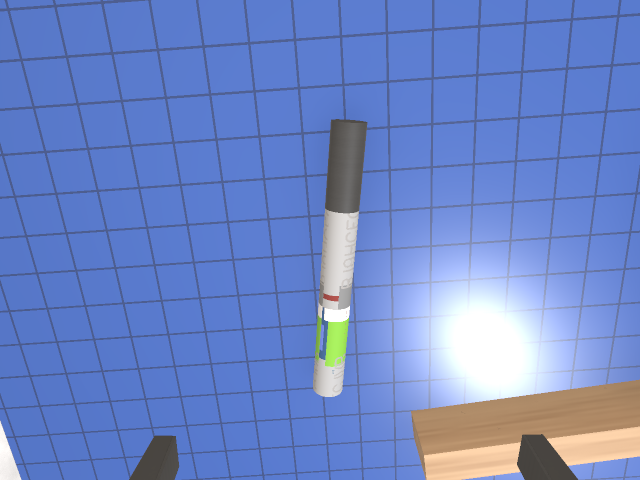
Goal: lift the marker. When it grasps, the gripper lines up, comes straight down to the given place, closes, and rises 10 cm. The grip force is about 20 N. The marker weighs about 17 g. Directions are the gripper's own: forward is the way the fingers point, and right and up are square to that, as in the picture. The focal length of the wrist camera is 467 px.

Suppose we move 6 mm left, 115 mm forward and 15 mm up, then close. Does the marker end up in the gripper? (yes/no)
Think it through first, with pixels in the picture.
Open fingertips: [226, 250] and [413, 250]
Their height above the table: 5 mm
Way in: clear.
The fingers overlap it by 11 mm from their tips.
Width at the pads: 15 mm
Once gripped, the pads press on it head-on.
Weight: about 17 g
Center of mass: [337, 266], 7 mm horizontally from the middle of where it's gripped
The pads can hold that.
Answer: yes

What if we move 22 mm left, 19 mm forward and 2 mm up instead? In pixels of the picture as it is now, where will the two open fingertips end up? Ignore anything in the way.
[122, 399] and [424, 398]
